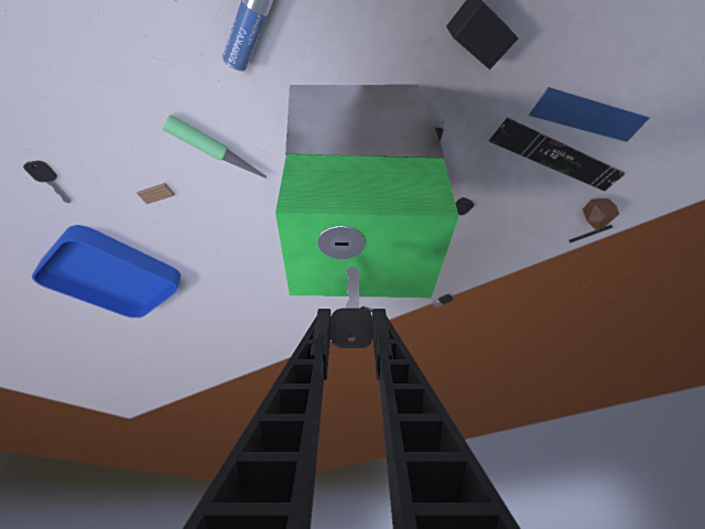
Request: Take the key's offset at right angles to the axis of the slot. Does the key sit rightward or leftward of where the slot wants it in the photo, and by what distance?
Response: Rightward, 6.4 mm
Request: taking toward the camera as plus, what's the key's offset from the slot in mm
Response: +3.9 mm
